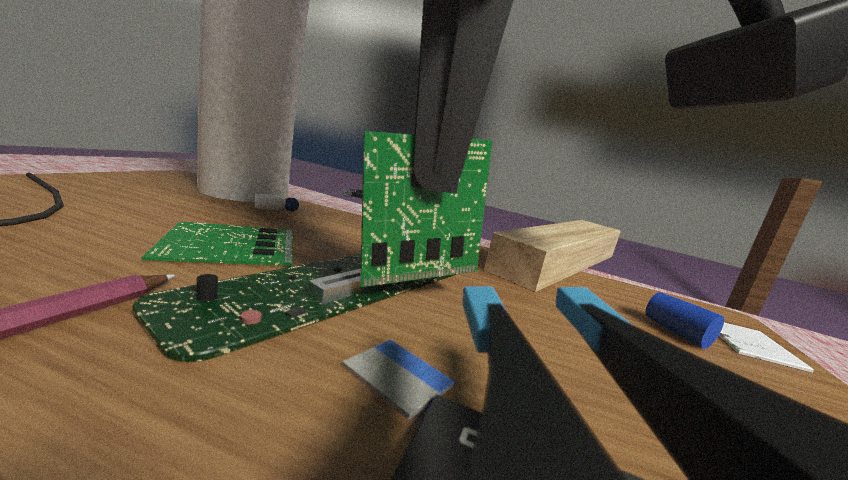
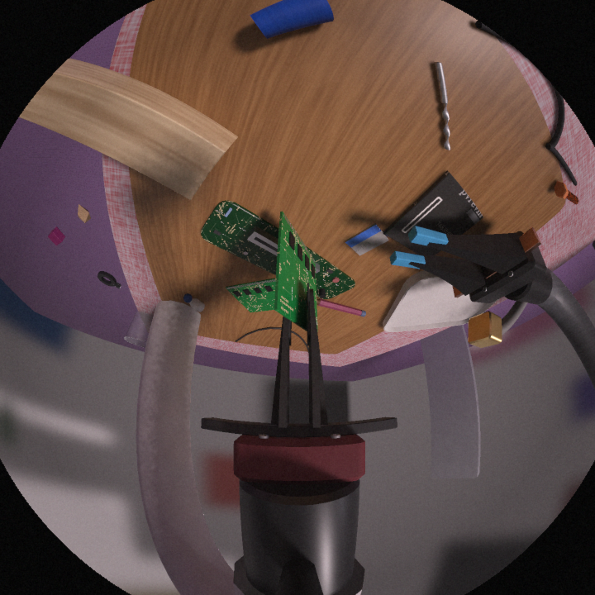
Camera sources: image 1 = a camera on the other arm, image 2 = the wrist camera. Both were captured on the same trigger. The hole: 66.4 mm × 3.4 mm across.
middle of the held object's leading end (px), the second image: (300, 239)
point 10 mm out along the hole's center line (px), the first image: (378, 252)

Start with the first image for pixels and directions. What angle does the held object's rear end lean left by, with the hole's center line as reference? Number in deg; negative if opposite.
6.1

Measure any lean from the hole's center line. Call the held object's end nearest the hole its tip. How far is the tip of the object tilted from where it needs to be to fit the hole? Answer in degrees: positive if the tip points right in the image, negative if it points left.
+6.1°
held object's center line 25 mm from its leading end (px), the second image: (300, 266)
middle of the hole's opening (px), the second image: (286, 255)
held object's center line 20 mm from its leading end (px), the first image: (426, 240)
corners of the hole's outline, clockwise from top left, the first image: (321, 281), (413, 259), (417, 261), (325, 284)
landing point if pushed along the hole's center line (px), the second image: (300, 235)
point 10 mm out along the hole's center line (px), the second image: (286, 264)
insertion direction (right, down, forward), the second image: [0.01, -0.88, 0.48]

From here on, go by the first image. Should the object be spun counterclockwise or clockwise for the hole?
Counterclockwise

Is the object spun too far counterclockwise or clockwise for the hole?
Clockwise
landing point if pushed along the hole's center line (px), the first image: (421, 285)
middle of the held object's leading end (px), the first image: (423, 278)

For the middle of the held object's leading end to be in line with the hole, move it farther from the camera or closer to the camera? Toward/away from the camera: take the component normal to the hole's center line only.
farther

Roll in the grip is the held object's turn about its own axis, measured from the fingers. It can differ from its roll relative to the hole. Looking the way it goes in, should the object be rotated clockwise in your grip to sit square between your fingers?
Yes

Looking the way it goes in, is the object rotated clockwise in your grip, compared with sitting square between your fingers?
No

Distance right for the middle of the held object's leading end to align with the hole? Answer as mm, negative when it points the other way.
-25

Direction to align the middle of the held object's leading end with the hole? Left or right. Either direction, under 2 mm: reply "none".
left
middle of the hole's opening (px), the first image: (375, 270)
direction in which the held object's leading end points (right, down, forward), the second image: [0.00, -0.93, 0.38]
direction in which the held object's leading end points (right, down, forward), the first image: [-0.07, 0.96, 0.28]
